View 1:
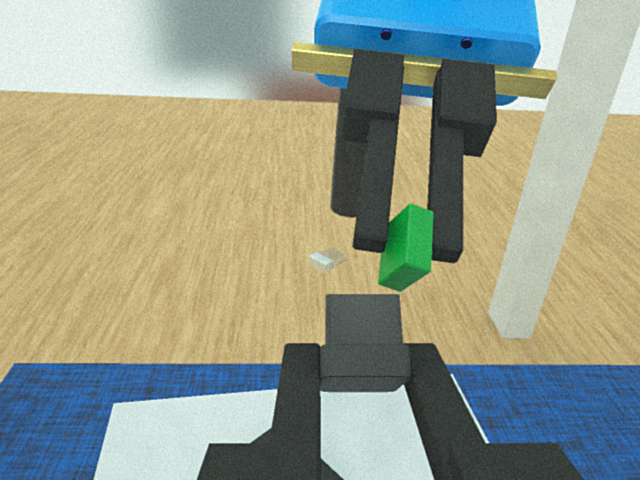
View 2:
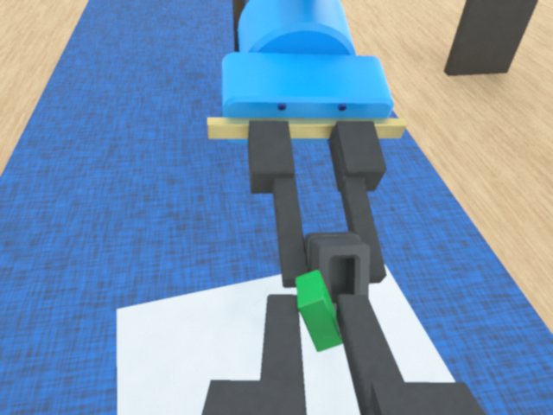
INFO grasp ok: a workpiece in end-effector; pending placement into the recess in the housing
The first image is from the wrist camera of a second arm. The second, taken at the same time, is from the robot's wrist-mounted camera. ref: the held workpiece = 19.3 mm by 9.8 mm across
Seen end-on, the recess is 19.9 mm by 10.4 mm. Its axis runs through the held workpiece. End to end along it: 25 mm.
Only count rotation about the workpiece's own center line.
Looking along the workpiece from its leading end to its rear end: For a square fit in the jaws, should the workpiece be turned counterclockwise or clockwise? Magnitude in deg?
counterclockwise, 22°
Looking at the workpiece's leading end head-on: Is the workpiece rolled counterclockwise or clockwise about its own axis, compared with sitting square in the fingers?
clockwise
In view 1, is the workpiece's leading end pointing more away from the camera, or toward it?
toward
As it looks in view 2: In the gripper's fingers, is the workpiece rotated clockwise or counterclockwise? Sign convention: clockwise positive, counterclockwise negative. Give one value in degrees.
-22
